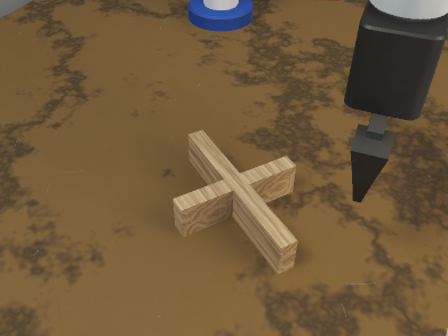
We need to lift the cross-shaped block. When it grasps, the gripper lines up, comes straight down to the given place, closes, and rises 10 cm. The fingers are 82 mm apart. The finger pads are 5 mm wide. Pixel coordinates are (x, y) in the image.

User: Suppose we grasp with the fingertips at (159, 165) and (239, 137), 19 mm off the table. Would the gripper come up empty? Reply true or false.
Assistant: false
